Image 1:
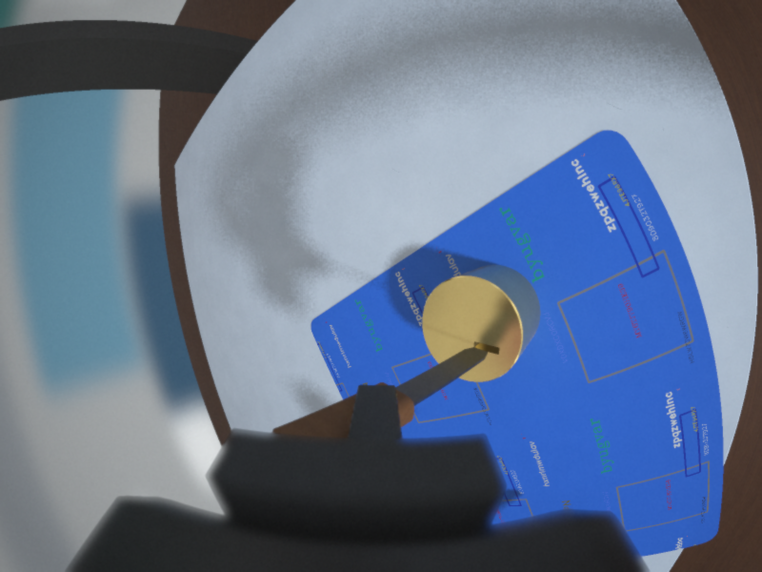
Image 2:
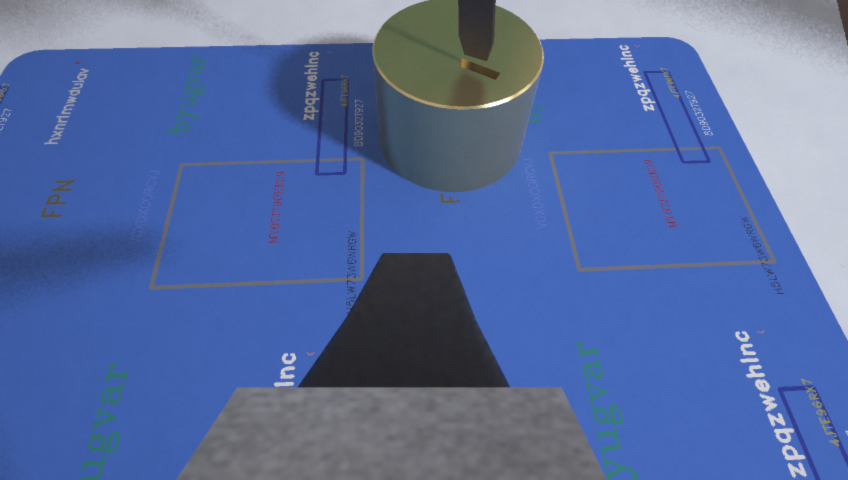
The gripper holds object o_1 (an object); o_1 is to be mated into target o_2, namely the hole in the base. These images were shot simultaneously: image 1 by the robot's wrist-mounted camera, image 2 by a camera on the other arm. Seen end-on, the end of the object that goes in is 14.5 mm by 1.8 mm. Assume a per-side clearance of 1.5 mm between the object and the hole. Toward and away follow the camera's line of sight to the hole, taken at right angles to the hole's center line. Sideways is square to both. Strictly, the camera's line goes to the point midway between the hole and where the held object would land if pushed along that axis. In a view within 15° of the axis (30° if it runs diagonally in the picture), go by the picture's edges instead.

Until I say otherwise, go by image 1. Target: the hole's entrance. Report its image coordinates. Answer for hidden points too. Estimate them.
(486, 348)
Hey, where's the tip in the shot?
(480, 350)
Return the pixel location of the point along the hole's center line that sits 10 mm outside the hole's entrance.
(480, 353)
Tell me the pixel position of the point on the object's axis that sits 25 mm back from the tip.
(459, 364)
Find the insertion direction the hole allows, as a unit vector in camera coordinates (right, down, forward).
[0.64, -0.19, 0.74]
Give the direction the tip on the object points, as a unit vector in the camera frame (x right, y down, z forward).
[0.72, -0.15, 0.68]
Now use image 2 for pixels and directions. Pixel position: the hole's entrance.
(478, 69)
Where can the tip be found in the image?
(475, 57)
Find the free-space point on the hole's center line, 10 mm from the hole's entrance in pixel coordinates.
(481, 48)
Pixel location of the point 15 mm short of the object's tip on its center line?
(476, 22)
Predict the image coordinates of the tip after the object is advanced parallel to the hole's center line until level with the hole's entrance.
(474, 67)
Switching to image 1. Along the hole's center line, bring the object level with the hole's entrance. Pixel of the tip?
(483, 347)
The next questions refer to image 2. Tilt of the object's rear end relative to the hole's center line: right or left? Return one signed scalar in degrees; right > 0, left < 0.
-5
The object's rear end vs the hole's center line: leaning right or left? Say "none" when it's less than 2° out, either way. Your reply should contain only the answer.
Left
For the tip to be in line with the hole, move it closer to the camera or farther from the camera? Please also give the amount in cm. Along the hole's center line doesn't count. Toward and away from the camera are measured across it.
0.07 cm closer
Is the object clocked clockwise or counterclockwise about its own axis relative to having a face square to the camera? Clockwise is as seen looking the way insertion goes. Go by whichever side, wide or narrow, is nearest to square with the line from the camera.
Clockwise
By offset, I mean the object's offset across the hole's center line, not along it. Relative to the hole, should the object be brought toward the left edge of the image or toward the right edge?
It should be brought toward the right edge.
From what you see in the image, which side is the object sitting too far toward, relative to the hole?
The left
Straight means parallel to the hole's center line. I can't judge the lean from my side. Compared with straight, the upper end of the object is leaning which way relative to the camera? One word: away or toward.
away
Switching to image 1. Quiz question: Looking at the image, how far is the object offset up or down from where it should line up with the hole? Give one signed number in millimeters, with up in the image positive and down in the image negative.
+1.4 mm
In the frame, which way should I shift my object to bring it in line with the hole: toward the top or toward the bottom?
bottom
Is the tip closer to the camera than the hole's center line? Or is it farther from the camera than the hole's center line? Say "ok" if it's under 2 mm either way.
ok
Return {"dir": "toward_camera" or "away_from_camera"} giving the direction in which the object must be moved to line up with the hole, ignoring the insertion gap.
{"dir": "toward_camera"}
